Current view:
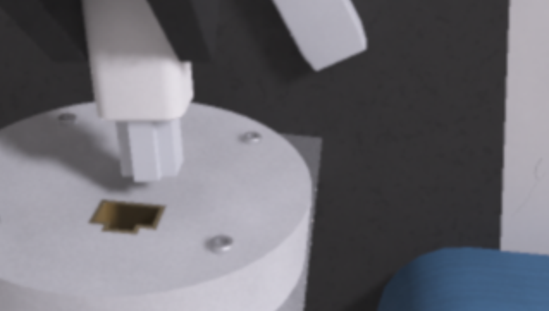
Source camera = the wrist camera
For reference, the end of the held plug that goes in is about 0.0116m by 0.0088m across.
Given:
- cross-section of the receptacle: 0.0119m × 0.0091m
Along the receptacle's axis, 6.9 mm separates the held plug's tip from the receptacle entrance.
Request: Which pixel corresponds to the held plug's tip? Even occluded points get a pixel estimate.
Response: (153, 169)
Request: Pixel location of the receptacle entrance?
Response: (128, 214)
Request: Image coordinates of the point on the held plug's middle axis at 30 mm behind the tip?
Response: (139, 40)
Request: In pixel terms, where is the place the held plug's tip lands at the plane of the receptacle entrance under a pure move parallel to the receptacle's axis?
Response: (152, 196)
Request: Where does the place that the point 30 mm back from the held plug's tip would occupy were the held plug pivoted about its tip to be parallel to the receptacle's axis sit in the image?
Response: (155, 41)
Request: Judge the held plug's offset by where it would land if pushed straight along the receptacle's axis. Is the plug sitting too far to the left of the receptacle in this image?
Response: No
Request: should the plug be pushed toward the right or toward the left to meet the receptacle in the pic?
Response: toward the left
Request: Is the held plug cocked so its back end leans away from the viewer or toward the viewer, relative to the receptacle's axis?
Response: Away
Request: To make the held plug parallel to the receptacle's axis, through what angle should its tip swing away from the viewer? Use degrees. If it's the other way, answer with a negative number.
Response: 2
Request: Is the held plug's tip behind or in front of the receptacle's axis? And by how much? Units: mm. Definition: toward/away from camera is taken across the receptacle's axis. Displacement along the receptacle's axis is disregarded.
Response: Behind, 6 mm
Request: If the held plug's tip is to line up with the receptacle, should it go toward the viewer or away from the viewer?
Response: Toward
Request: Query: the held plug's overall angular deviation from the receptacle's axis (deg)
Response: 6 deg
